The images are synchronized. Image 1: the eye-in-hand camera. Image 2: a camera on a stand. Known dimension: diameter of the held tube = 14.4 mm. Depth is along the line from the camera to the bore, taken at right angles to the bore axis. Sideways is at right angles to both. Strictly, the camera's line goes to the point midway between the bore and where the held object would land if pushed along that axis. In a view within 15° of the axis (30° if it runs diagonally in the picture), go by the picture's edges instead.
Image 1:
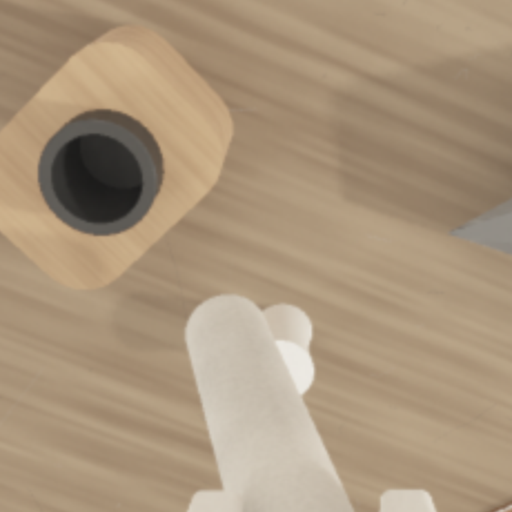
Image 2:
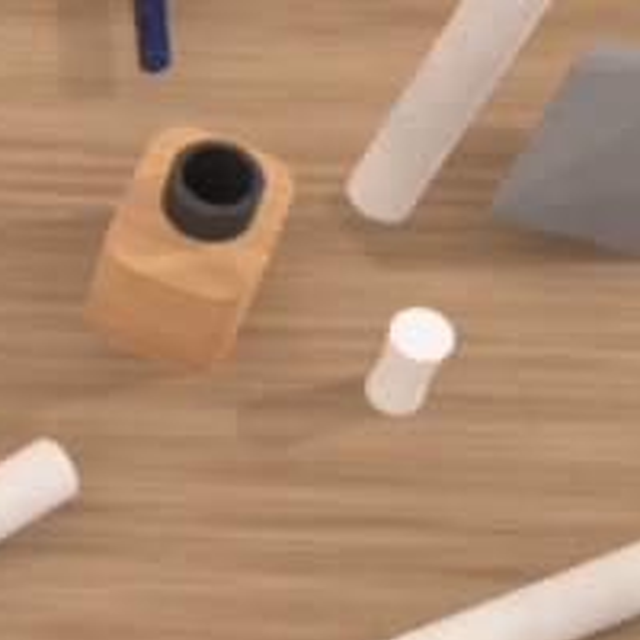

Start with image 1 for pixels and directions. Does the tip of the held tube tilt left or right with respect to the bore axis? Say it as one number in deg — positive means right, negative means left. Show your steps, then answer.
Tip at (226, 333)
50 mm back along its center line: (277, 476)
If it were straight, that would be at (198, 482)
The difference has a component of 70.3 px right
At about 7.54 px/mm, that's 70.3 / 7.54 = 9.3 mm
Its back end leans asin(9.3 / 50) = 11° that way, so its tip points left
Final answer: -11
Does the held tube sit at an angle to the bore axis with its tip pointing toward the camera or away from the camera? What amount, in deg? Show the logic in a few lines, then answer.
Tip at (226, 333)
50 mm back along its center line: (277, 476)
If it were straight, that would be at (198, 482)
The difference has a component of 30.0 px toward the camera
At about 6.7 px/mm, that's 30.0 / 6.7 = 4.5 mm
Its back end leans asin(4.5 / 50) = 5° that way, so its tip points away from the camera
Final answer: Away, 5 degrees
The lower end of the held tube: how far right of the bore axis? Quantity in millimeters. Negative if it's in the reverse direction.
31.1
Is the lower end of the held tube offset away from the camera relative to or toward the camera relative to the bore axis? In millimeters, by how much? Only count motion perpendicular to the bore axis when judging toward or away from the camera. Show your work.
Image 1: tip at (226, 333), bore at (97, 179)
Image 2: tip at (378, 196), bore at (217, 176)
Let g be the gap along the axis, d the offset away from image 1's camera, and s the offset to the right in image 1
s ≈ 31.1 mm
In image 1 it looks 7.7 mm out along the axis: 0.32 g + 0.92 d - 0.25 s = 7.7
In image 2 it looks 5.9 mm out along the axis: 0.65 g - 0.72 d + 0.23 s = 5.9
Solving: g = 12.1 mm, d = 12.6 mm
Final answer: Away, 12.6 mm
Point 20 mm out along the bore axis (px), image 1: (72, 211)
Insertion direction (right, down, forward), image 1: [0.00, -0.39, 0.92]
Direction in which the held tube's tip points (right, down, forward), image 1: [-0.21, -0.38, 0.90]
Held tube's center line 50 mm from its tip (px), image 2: (491, 23)
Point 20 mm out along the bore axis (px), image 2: (238, 116)
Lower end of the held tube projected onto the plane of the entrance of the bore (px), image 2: (363, 231)
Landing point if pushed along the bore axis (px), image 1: (231, 308)
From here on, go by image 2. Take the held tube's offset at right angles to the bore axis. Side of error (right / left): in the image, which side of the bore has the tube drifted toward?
Right
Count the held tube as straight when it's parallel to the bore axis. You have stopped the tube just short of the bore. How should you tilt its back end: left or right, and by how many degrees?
Left, 8°
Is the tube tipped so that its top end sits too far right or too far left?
right
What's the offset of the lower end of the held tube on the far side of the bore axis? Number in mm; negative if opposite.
-1.2
